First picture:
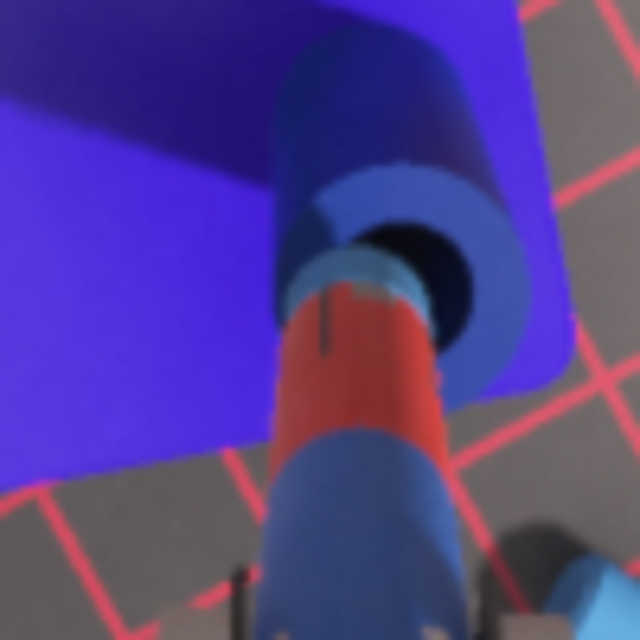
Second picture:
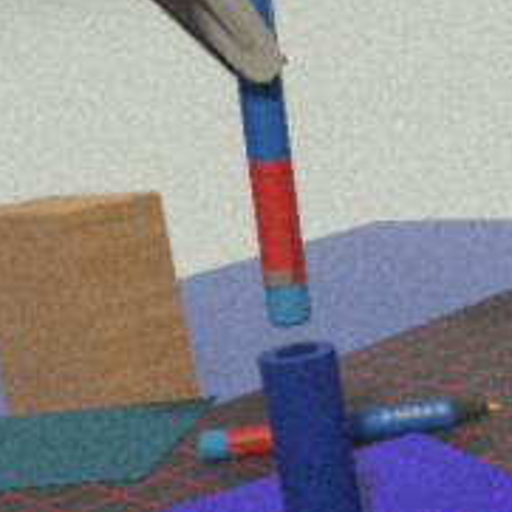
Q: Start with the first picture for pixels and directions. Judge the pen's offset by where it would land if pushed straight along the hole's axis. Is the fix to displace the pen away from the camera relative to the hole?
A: Yes
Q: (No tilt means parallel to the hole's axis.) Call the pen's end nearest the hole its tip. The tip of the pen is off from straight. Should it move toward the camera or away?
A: toward
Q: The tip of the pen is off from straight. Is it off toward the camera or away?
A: away
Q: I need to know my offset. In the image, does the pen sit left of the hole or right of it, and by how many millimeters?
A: Left of it, 4 mm
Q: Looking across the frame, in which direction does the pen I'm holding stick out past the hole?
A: To the left.
